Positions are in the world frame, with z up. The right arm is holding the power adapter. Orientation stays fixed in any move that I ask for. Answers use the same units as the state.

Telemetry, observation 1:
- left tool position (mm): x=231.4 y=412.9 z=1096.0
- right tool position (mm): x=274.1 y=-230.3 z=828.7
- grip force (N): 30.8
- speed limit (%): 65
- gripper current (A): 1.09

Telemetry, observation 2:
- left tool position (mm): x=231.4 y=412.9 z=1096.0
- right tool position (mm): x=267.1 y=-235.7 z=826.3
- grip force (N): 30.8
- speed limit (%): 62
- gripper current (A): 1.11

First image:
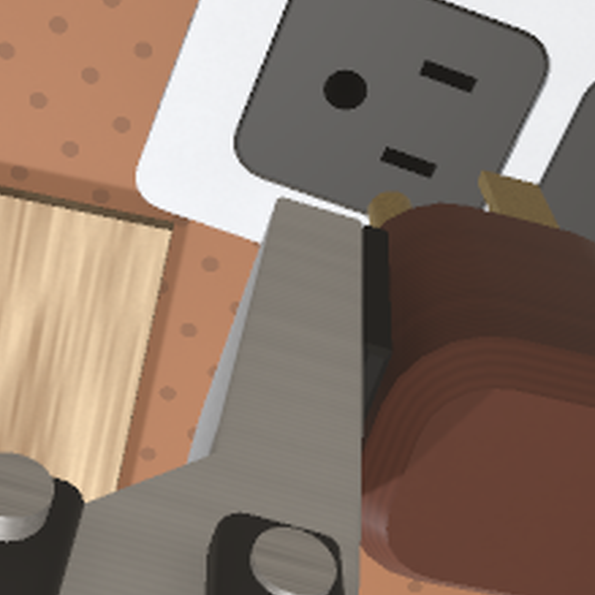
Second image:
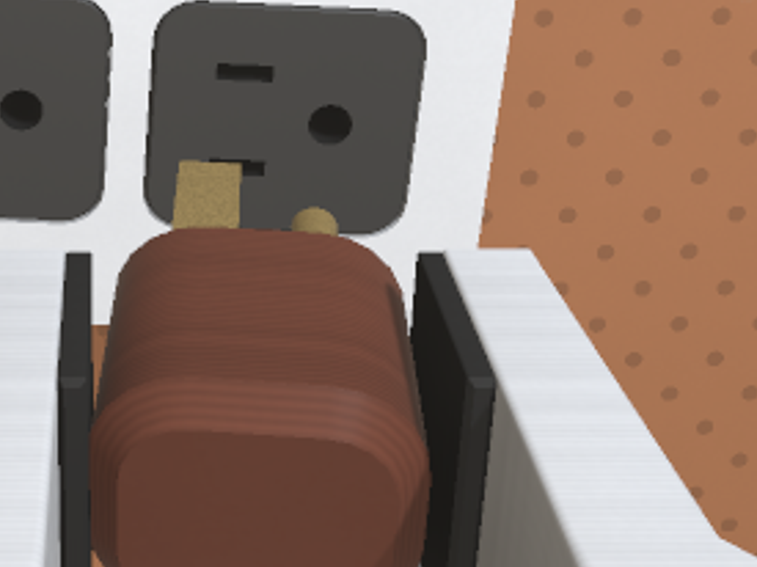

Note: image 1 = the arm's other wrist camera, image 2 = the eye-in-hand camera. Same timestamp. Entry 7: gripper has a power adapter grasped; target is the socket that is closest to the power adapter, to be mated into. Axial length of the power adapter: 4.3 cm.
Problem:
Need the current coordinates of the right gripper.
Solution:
x=267.1 y=-235.7 z=826.3
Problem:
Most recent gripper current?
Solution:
1.11 A
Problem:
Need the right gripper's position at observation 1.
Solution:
x=274.1 y=-230.3 z=828.7
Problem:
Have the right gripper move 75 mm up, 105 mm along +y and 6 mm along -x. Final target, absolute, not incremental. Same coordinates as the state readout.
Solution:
x=261.1 y=-130.7 z=901.3
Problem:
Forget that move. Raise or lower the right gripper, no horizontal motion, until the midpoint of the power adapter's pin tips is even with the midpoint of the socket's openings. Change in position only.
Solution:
x=0.0 y=0.0 z=-24.7
